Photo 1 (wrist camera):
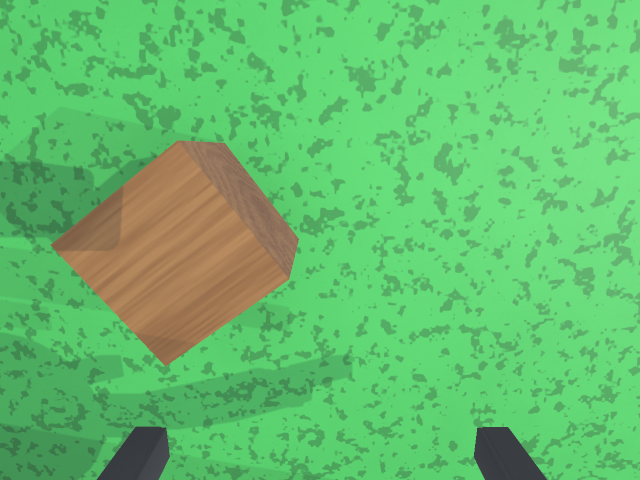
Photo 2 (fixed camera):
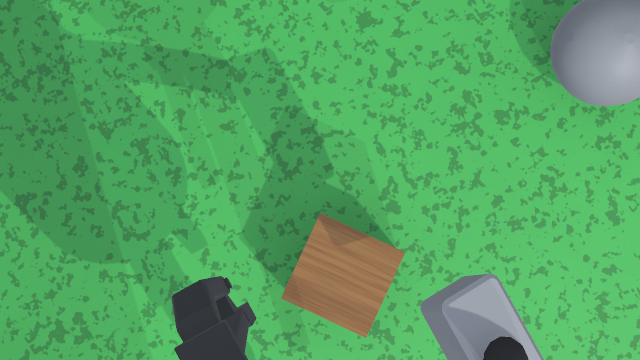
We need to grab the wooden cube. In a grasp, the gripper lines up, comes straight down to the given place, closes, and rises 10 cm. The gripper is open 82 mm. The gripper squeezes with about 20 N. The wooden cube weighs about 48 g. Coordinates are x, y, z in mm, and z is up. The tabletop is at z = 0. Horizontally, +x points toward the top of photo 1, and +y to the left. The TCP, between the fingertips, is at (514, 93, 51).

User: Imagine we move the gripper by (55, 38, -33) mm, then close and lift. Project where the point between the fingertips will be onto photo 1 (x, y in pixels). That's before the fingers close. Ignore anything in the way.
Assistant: (204, 215)

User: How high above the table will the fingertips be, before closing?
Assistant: 17 mm

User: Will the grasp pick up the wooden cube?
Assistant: Yes

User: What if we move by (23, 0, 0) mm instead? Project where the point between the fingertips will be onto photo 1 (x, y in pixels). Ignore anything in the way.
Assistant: (321, 365)

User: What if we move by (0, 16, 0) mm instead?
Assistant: (263, 441)

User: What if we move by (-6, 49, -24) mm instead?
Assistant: (175, 398)
